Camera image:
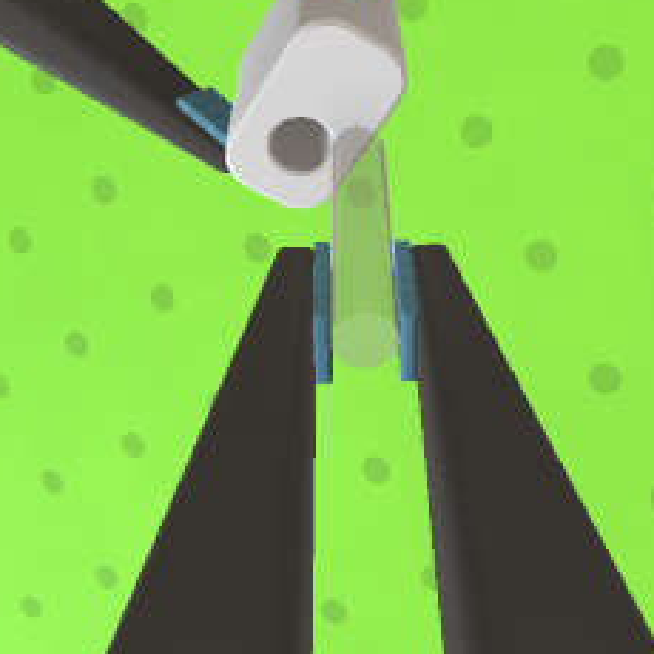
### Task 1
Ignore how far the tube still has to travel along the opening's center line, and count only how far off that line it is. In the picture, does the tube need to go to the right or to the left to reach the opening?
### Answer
It needs to go to the left.
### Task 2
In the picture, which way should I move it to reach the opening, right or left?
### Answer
left
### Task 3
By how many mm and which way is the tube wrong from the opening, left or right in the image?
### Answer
8.7 mm right
